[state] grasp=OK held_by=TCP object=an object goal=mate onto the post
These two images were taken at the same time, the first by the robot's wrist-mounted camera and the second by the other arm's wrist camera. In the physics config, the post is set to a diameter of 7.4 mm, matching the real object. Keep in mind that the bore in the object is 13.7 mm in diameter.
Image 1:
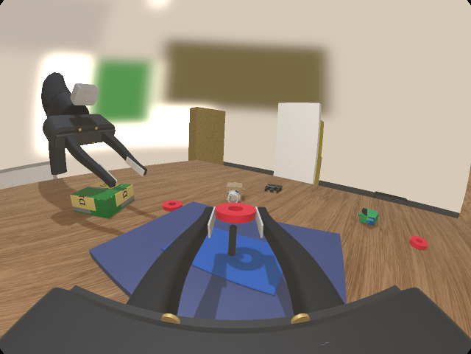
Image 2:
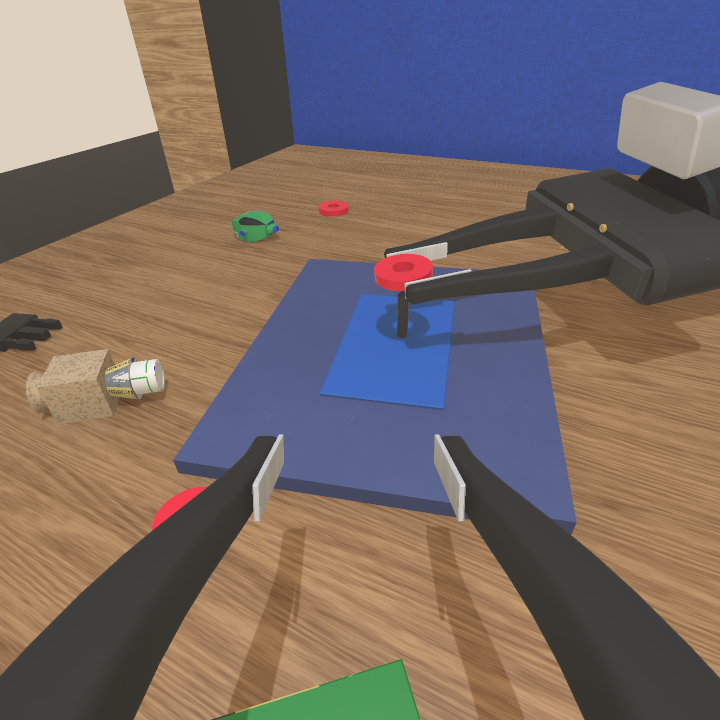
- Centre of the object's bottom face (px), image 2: (403, 276)
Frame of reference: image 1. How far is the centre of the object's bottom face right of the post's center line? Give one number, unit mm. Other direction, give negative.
+1.3
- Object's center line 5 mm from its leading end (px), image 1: (235, 210)
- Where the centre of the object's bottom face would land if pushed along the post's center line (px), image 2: (403, 291)
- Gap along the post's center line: 10.7 mm
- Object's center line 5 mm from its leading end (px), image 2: (403, 269)
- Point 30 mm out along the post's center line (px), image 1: (234, 194)
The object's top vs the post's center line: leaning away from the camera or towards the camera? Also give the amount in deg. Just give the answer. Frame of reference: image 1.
5° away
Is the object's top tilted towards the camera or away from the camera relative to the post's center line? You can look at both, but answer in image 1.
Away
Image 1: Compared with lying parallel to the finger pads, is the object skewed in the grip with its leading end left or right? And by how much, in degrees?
Can't tell exactly from this view: probably between 22° left and 9° right. A closer look or another angle would help.
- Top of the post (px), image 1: (233, 226)
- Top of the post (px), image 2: (403, 292)
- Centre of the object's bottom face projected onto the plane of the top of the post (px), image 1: (234, 226)
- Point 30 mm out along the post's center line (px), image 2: (404, 247)
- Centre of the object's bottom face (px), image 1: (235, 215)
